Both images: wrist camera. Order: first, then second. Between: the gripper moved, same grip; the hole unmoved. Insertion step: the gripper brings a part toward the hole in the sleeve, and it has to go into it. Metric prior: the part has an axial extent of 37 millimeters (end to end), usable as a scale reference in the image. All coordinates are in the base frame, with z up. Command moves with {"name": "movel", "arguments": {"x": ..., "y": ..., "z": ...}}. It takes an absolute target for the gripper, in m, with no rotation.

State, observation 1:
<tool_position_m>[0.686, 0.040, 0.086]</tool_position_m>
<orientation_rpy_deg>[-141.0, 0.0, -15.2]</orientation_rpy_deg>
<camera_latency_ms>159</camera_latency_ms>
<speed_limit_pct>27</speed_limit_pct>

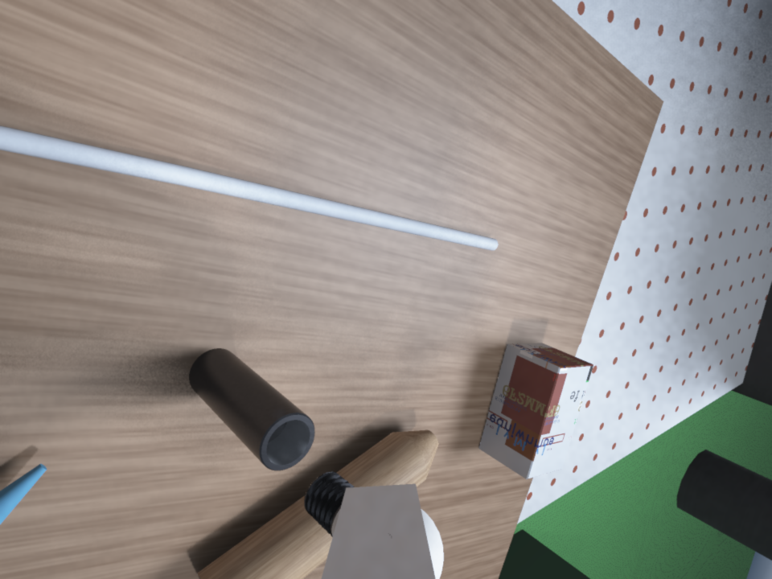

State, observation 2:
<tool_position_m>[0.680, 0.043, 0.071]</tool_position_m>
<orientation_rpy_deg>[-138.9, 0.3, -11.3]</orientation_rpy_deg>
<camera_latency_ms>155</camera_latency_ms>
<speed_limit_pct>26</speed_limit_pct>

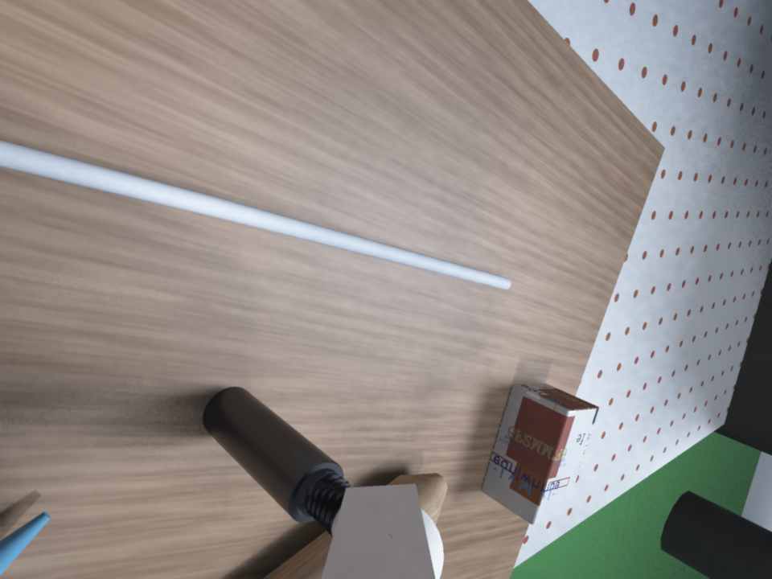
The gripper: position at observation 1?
[0.686, 0.040, 0.086]
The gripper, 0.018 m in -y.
{"name": "movel", "arguments": {"x": 0.680, "y": 0.025, "z": 0.071}}
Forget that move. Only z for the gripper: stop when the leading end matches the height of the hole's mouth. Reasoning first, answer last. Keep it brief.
Now at [0.680, 0.043, 0.071]
Move by [0.000, 0.000, -0.001]
x: 0.680 + 0.000 = 0.680
y: 0.043 + 0.000 = 0.043
z: 0.071 - 0.001 = 0.070
Answer: {"name": "movel", "arguments": {"x": 0.680, "y": 0.043, "z": 0.070}}
